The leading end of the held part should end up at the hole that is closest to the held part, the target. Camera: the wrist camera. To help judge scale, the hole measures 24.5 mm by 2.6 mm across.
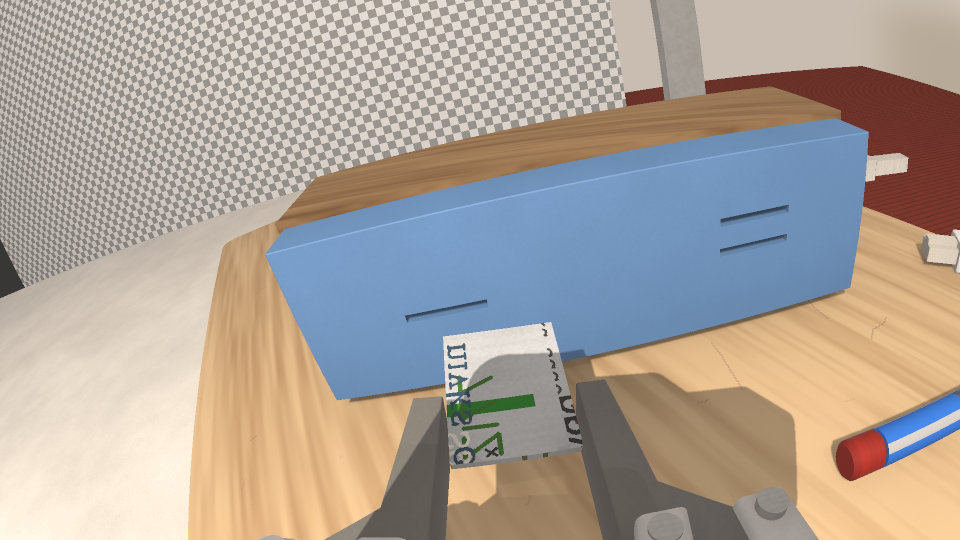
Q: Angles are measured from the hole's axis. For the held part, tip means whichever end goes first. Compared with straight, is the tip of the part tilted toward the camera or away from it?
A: The tip is tilted 10° toward the camera.
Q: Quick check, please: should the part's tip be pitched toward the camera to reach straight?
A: No
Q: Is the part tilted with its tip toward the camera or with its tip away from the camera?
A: It's tilted 10° with its tip toward the camera.
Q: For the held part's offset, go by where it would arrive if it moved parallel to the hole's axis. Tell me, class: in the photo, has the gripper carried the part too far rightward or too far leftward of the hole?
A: It has carried it too far rightward.
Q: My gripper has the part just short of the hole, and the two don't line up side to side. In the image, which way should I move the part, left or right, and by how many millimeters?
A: Left, 13 mm
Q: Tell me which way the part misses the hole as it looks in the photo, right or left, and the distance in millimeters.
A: Right, 13 millimeters
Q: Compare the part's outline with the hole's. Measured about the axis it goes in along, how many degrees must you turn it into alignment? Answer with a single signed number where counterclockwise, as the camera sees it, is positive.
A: +7 degrees
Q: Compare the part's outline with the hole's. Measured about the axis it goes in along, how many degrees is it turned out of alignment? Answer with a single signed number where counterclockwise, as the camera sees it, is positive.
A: -7 degrees
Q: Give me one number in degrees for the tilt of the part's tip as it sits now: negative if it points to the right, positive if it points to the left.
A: +4°
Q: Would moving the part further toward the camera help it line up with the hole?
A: No
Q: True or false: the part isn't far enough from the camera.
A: True
